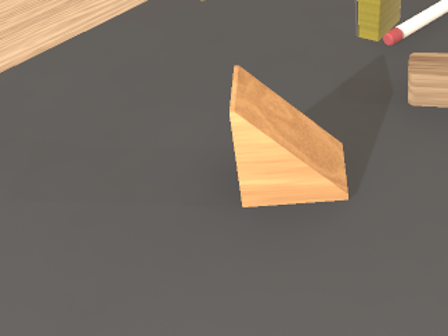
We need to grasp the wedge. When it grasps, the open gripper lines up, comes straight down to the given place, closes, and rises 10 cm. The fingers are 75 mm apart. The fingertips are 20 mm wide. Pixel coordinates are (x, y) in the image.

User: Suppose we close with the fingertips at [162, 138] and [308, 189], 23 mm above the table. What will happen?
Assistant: It slips out as the fingers close.
